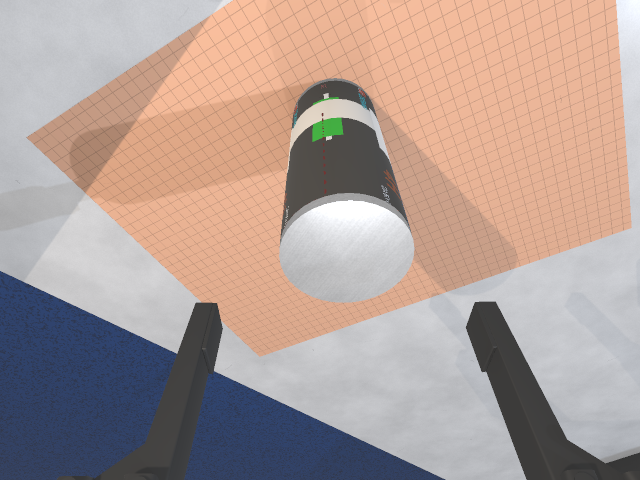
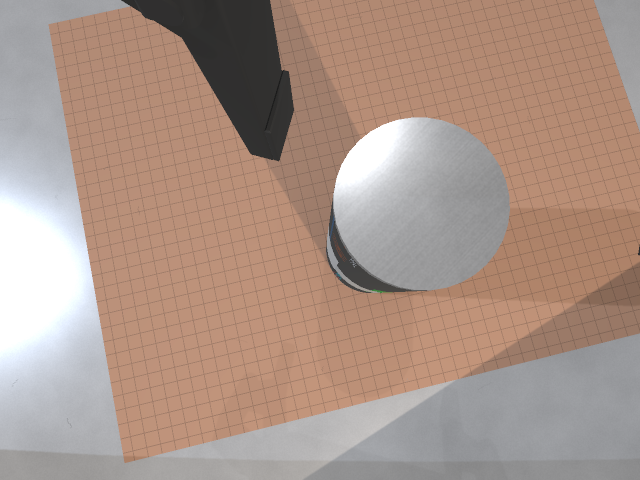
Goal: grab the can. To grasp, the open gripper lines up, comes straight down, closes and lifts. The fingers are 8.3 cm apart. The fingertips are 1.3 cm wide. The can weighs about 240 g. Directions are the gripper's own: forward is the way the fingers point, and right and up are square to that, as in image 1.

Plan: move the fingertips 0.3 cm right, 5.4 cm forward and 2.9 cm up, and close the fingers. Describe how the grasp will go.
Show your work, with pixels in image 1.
Open fingertips: (241, 160) and (453, 160)
Their height above the table: 11.1 cm
Way in: clear.
The fingers overlap it by 2.3 cm from their tips.
They only catch its edge, so the first finger pushes it aside.
Answer: A finger catches its edge, and pushes it aside.
